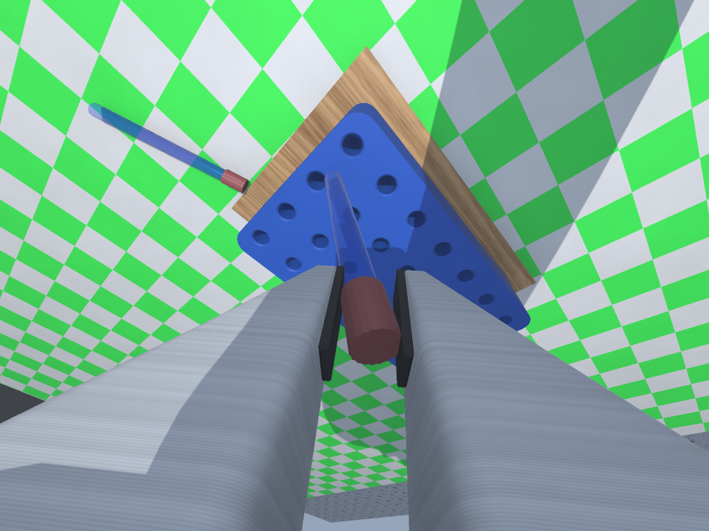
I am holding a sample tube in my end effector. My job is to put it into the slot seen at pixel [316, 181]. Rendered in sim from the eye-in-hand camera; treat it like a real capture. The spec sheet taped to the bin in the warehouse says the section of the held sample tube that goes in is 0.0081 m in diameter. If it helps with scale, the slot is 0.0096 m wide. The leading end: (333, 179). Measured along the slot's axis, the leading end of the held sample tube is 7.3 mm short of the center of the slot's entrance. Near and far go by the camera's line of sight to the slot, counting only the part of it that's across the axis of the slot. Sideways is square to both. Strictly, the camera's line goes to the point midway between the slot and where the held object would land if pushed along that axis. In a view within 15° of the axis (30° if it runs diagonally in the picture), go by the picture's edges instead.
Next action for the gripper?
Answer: Swing the sample tube's tail end 11 deg left and 7 deg away from the camera, pivoting on its leading end. Move the sample tube 6.4 mm left and 8.5 mm away from the camera. Then guide it straight in.

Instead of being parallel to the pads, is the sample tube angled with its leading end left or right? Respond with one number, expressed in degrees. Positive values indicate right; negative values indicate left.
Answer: -13

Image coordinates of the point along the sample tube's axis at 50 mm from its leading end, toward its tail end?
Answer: (345, 227)

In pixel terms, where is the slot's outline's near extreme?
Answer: (320, 173)

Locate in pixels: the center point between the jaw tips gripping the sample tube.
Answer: (369, 283)

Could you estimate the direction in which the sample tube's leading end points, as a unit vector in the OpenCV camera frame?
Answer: [-0.15, -0.57, 0.81]

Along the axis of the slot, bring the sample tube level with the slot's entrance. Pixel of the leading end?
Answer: (335, 174)

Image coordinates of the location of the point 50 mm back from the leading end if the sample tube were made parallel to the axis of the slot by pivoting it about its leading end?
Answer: (310, 229)
